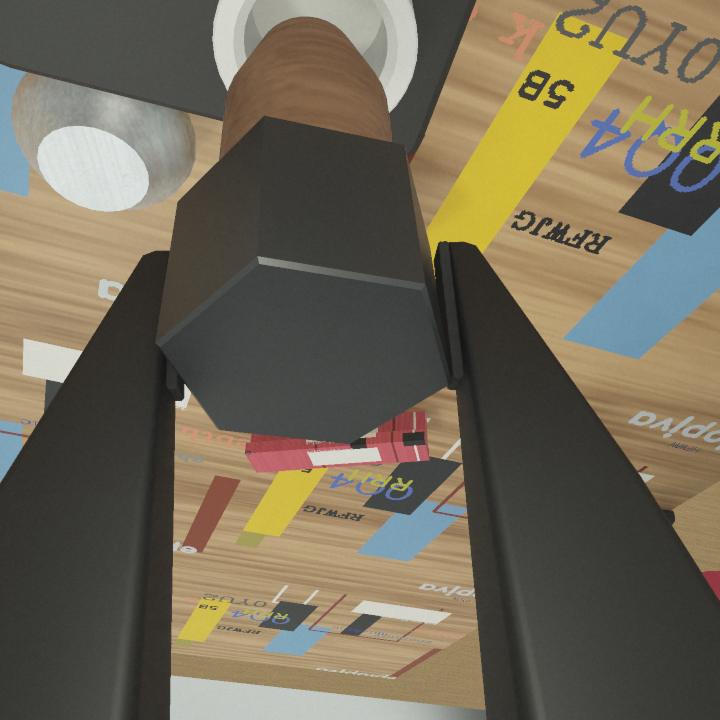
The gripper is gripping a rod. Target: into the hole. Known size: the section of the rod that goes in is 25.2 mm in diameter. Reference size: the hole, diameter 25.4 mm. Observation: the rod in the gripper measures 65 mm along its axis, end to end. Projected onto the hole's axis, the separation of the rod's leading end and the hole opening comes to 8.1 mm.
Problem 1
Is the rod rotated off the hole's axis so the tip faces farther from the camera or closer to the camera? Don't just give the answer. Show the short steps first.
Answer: If it were straight, the rod would be seen about 24° from end-on
It's seen about 29° from end-on
Its back end leans 29 - 24 = 5° farther from the camera, so its tip points closer to the camera
So: Closer
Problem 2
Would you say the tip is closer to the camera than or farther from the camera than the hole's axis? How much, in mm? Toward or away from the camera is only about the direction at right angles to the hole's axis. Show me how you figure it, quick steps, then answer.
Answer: Tip at (306,66), hole at (315,50)
Gap along the axis ≈ 8.1 mm
Pushed straight in, it lands at (307,45)
Its miss has a component of 4.3 px closer to the camera
Scale that way ≈ 5.67 px/mm
Offset = 4.3 / 5.67 = 0.8 mm
So: Closer, 0.8 mm
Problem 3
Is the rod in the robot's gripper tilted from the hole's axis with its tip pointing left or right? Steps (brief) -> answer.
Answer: Tip at (306,66)
50 mm back along its center line: (309,274)
If it were straight, that would be at (295,246)
The difference has a component of 15.1 px right
At about 8.15 px/mm, that's 15.1 / 8.15 = 1.9 mm
Its back end leans asin(1.9 / 50) = 2° that way, so its tip points left
So: Left
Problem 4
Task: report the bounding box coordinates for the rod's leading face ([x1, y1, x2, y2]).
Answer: [255, 16, 356, 110]
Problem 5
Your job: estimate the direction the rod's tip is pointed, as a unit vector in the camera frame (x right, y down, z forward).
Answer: [-0.05, -0.77, 0.64]
